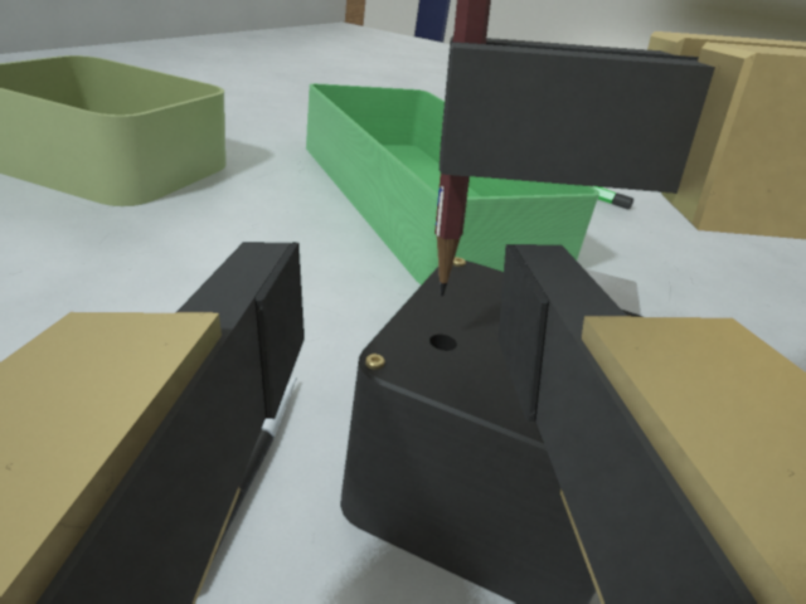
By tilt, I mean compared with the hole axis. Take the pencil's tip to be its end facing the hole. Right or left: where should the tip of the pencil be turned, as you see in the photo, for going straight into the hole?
left

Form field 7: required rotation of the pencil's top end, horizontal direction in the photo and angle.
Right, 4.9°

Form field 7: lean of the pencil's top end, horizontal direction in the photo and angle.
Left, 4.9°

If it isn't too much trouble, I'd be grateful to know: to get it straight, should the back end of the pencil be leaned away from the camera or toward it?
Toward

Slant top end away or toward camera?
toward

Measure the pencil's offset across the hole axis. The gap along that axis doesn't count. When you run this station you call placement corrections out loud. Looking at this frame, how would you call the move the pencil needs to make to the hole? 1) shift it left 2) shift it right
2

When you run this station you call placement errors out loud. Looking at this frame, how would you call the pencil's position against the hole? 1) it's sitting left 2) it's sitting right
1

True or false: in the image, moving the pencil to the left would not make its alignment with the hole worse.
False
